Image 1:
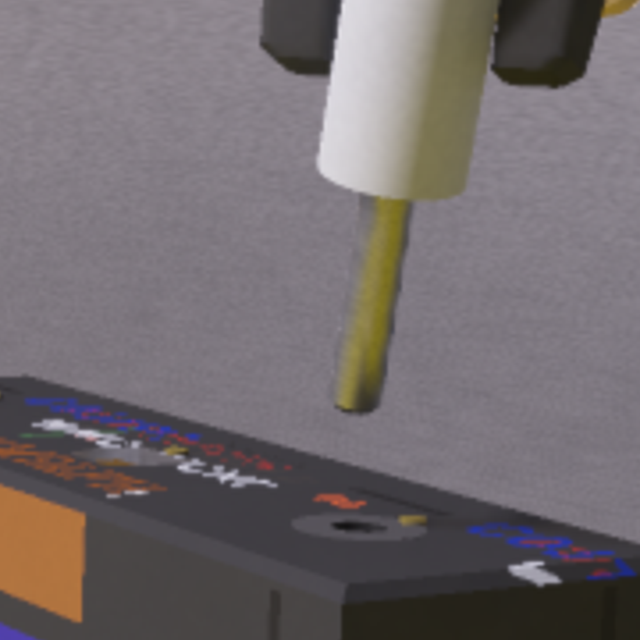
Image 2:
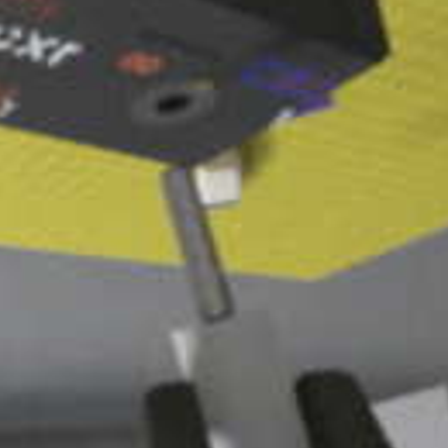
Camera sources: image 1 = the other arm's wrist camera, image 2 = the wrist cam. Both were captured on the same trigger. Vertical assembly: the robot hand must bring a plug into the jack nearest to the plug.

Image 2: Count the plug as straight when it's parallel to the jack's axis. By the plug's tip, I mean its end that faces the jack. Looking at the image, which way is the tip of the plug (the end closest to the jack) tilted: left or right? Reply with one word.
left

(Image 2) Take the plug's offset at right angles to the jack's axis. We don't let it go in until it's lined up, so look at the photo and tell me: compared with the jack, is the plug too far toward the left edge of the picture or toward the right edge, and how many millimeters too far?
Toward the left edge, 1.0 mm

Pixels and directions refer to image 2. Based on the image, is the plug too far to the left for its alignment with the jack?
Yes

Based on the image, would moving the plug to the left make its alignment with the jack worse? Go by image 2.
Yes

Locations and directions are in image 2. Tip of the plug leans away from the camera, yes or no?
No

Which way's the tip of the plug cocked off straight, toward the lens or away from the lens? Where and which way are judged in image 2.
Toward

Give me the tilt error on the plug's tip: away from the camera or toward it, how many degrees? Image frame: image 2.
Toward the camera, 13.5°
